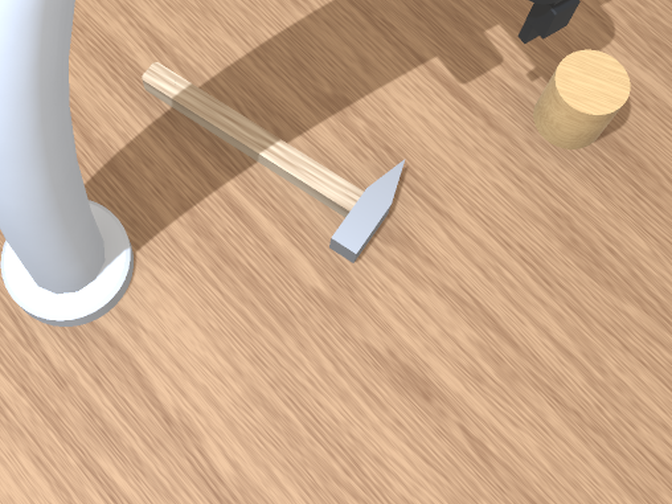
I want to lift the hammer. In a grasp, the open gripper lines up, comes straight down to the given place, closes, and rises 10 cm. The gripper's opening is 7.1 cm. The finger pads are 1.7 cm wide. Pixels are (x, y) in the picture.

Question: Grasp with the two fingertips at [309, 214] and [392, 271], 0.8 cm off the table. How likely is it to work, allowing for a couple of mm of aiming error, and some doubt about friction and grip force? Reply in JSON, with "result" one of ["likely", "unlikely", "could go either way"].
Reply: {"result": "likely"}
